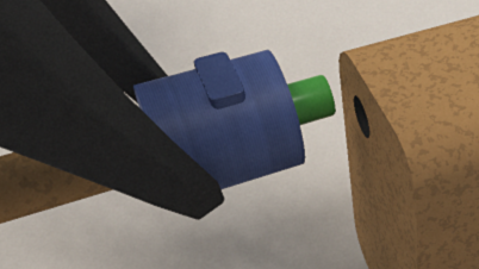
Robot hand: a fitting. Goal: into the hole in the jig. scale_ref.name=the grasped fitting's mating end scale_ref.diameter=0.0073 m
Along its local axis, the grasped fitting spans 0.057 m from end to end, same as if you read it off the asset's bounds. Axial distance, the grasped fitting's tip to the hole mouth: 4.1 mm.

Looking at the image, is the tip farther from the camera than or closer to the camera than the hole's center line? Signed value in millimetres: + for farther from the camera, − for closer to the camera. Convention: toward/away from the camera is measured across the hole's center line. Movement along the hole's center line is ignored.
1.1
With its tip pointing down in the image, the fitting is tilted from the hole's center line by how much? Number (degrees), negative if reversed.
-0.4
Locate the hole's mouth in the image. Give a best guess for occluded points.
(361, 116)
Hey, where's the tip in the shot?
(328, 94)
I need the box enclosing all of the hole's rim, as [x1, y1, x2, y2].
[353, 95, 369, 138]
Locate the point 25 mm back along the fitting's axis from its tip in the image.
(179, 137)
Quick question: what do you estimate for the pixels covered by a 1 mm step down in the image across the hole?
5.9
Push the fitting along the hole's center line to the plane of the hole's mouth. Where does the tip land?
(351, 88)
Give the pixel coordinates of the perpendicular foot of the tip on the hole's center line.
(338, 123)
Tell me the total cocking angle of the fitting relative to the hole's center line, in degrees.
0.6
